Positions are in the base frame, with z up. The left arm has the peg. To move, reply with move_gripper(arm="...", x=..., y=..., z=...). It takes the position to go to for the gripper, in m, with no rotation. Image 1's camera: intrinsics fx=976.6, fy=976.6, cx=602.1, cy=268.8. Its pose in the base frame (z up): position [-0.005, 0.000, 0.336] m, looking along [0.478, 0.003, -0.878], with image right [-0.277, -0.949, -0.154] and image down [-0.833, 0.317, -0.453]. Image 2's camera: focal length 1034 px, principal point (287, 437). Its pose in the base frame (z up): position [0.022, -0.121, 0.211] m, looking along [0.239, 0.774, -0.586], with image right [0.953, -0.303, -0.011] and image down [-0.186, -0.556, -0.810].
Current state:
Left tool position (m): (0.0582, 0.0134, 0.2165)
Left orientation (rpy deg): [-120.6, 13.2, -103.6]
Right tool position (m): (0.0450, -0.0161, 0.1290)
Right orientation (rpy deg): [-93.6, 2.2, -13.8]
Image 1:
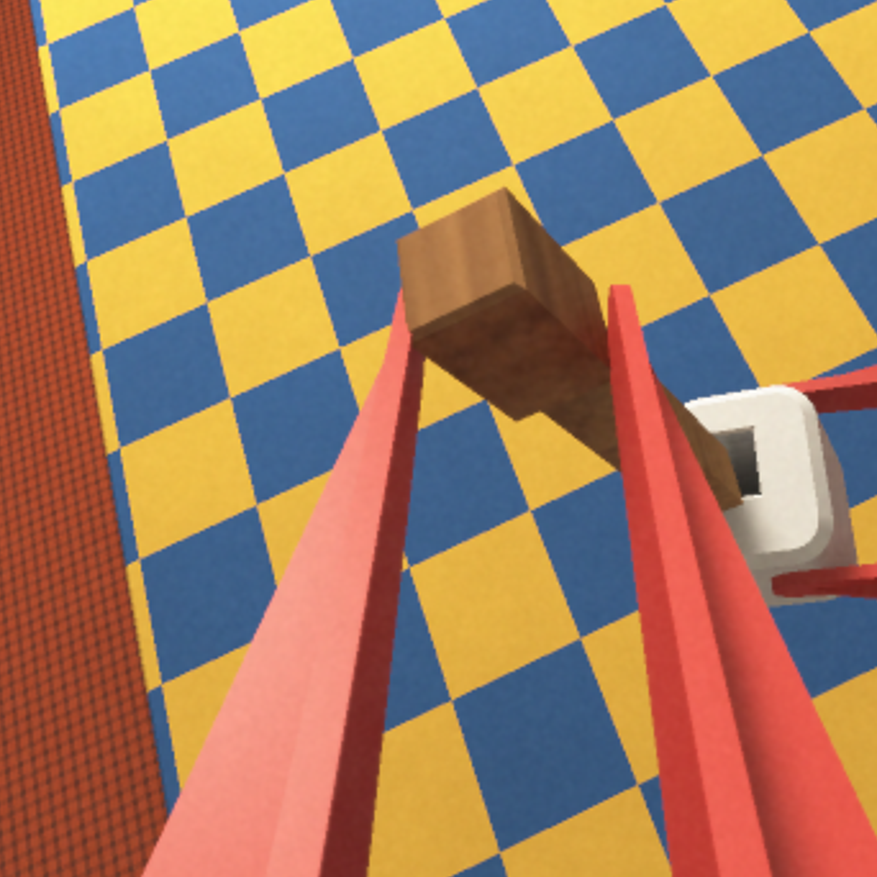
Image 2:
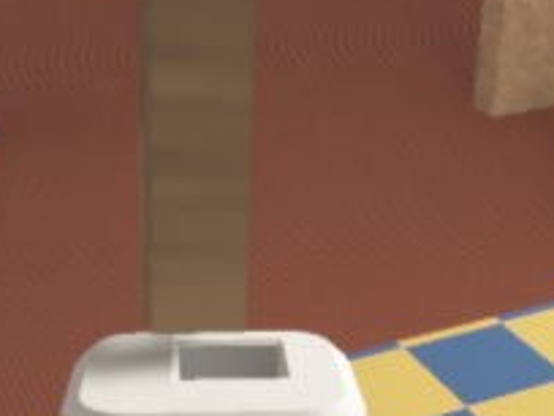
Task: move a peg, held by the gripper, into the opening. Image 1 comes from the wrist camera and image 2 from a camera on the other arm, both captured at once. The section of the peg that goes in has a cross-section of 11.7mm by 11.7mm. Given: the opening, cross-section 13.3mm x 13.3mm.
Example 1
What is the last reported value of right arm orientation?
[-93.6, 2.2, -13.8]

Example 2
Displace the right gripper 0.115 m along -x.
move_gripper(arm="right", x=-0.0700, y=-0.0161, z=0.1290)

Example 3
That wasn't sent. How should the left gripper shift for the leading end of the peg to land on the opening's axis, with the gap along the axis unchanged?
move_gripper(arm="left", x=0.0625, y=0.0096, z=0.2168)
